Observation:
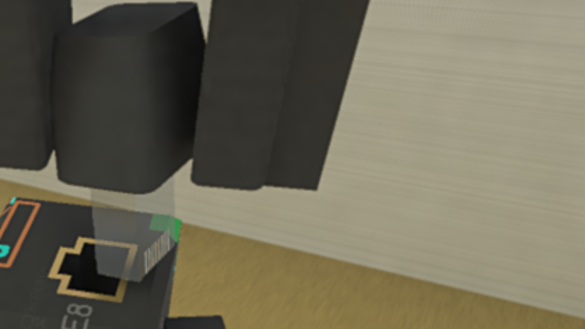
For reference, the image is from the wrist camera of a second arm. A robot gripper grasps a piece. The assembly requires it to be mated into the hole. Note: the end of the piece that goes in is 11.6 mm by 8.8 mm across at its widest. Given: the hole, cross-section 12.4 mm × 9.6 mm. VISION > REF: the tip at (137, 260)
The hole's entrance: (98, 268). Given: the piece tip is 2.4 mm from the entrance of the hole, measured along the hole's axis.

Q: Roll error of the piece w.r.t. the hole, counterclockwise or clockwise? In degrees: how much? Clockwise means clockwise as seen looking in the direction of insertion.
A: clockwise, 18 degrees

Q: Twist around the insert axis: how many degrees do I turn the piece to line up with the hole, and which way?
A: 18°, counterclockwise
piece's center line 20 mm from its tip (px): (131, 128)
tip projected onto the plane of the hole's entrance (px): (135, 272)

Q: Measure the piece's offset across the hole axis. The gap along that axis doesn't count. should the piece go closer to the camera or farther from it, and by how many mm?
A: farther from the camera, 0.6 mm

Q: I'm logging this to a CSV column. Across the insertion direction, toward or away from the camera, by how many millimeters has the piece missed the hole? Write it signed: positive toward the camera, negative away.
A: 0.6

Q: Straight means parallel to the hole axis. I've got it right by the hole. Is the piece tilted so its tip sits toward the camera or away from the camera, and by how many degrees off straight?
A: Tip toward the camera, 7°

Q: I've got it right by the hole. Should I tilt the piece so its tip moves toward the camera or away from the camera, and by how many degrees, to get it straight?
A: Tip away from the camera, 7°

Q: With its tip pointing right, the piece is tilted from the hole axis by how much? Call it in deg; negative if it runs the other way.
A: 7

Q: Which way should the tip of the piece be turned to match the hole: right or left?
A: Left
